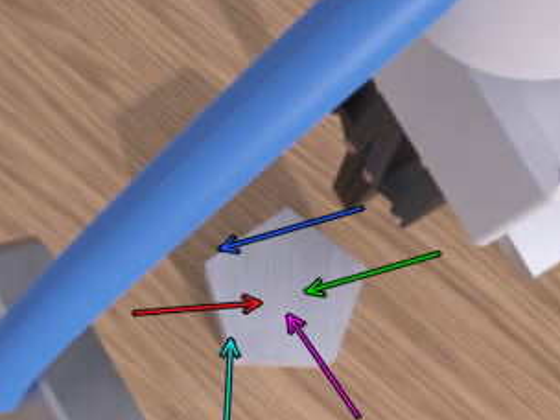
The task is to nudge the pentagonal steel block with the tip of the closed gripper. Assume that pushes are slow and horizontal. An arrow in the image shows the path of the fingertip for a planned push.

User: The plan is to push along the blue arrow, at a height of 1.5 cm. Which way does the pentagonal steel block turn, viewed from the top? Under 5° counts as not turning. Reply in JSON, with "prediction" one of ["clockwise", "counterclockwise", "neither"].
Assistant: {"prediction": "counterclockwise"}
